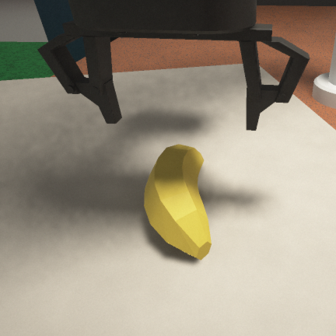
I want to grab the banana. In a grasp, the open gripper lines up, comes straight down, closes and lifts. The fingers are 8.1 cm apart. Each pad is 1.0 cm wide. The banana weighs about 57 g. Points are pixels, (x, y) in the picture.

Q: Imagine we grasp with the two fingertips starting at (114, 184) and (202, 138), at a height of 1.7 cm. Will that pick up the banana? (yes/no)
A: no
